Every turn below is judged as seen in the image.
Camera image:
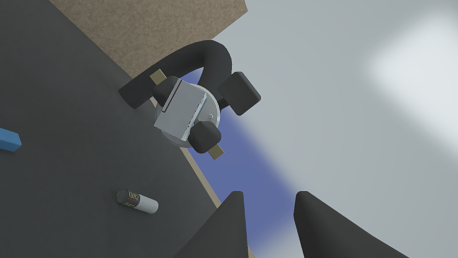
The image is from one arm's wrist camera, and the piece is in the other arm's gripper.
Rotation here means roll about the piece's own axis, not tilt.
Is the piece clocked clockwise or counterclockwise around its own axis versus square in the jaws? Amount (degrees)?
25 degrees counterclockwise
